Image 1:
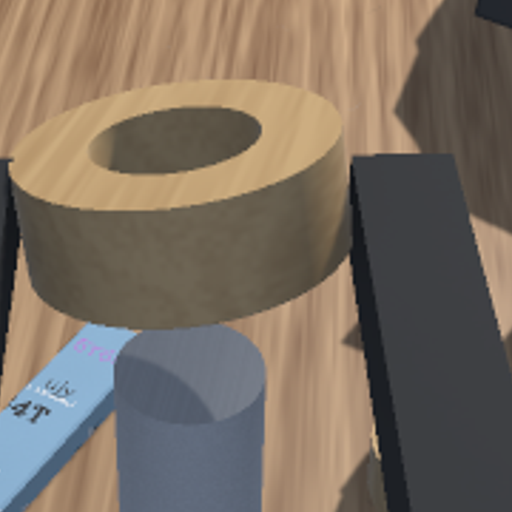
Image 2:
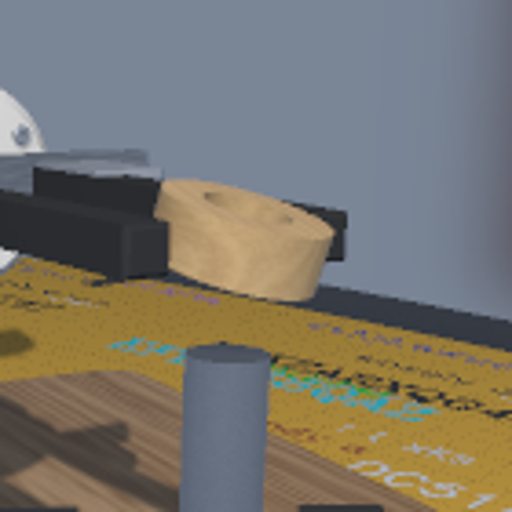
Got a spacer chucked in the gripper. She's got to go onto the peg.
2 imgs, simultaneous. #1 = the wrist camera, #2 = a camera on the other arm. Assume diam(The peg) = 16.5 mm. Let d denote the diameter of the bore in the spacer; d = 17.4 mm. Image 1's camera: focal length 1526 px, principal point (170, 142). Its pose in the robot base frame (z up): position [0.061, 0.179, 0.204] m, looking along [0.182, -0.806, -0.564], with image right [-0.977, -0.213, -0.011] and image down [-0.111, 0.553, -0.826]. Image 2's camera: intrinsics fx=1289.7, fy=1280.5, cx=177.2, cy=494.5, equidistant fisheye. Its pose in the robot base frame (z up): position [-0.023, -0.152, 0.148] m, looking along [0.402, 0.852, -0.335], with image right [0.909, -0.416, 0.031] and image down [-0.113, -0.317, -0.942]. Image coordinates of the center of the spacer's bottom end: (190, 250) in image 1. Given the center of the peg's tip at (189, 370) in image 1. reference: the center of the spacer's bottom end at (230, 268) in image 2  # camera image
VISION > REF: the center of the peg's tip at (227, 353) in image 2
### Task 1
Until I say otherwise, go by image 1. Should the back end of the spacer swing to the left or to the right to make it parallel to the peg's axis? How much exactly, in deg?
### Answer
Right, 7°

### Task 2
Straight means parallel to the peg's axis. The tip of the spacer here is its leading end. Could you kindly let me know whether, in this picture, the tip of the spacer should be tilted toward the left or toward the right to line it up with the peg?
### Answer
The tip should be tilted toward the left.
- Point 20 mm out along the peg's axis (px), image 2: (231, 250)

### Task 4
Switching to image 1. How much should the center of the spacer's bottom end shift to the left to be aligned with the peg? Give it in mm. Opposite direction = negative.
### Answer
0.2
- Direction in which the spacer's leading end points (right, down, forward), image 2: [-0.26, 0.87, 0.41]
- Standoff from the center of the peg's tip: 16.4 mm
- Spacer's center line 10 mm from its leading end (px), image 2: (245, 219)
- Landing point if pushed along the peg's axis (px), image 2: (226, 353)
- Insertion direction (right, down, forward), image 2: [-0.03, 0.94, 0.33]
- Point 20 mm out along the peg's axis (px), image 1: (188, 221)
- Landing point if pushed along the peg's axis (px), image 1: (190, 370)

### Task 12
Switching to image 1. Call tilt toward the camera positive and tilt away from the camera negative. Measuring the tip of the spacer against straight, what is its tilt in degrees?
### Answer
+12°

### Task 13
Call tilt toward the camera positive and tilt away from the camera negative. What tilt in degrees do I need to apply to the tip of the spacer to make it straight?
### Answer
-12°

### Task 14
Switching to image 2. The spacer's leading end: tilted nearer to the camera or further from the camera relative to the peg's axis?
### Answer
Further

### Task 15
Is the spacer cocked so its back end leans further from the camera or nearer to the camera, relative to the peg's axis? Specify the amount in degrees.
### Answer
Nearer, 5°

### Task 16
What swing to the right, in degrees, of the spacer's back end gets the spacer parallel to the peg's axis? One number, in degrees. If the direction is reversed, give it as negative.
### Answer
-13

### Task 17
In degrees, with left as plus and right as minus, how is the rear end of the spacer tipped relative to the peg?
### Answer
-13°

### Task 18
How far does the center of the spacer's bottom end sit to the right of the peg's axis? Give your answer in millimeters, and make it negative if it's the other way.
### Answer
-0.1

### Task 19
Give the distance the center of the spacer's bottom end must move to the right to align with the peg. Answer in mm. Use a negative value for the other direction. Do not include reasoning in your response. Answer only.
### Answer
0.1
